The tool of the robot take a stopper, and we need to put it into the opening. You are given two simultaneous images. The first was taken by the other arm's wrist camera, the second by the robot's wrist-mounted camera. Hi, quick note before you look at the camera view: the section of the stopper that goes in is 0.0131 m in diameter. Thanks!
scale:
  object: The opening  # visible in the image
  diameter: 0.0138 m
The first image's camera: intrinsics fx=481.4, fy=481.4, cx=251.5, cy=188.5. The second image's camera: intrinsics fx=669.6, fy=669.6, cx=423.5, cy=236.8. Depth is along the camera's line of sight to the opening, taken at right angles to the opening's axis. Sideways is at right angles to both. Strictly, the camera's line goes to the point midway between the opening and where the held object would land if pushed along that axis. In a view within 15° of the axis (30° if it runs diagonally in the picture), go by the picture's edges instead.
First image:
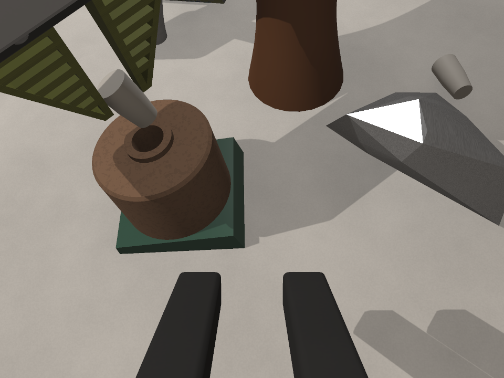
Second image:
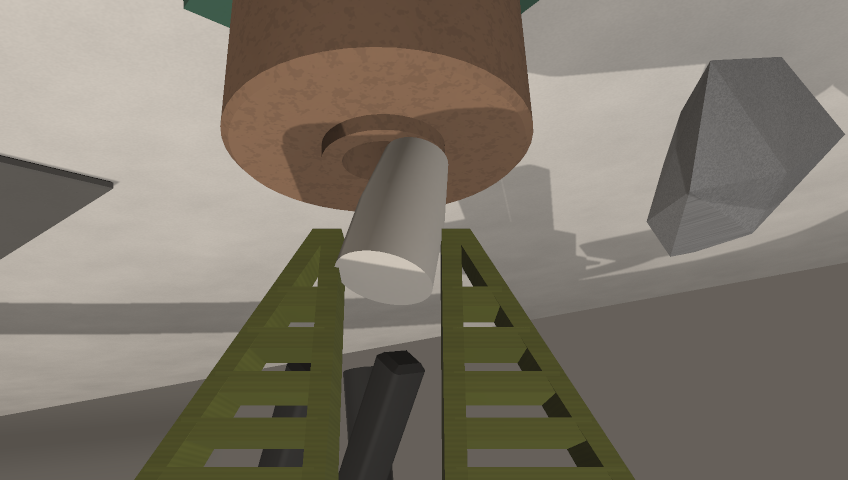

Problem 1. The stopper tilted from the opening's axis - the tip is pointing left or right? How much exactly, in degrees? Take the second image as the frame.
Right, 13 degrees
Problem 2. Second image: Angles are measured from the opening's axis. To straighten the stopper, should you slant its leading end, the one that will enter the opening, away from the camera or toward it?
toward
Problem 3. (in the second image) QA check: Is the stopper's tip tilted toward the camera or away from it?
The tip is tilted 12° away from the camera.
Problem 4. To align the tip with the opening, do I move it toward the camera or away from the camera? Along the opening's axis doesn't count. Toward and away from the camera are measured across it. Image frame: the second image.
Away
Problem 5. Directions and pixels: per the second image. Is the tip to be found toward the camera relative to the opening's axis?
Yes
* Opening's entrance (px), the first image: (147, 138)
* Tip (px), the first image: (147, 117)
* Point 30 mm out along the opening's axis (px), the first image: (116, 87)
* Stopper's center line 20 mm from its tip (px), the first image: (114, 87)
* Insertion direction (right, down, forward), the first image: [0.19, 0.52, 0.83]
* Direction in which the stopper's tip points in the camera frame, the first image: [0.48, 0.48, 0.74]
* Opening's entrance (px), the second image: (383, 162)
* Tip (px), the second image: (416, 159)
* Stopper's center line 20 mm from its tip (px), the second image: (387, 266)
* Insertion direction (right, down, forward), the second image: [-0.03, -0.92, 0.38]
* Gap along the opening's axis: 3 mm
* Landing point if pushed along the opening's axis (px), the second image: (415, 142)
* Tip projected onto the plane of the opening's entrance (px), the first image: (150, 122)
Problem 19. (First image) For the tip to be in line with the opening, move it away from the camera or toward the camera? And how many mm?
Toward, 7 mm
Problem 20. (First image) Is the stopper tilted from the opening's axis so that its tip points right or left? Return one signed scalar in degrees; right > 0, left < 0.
15
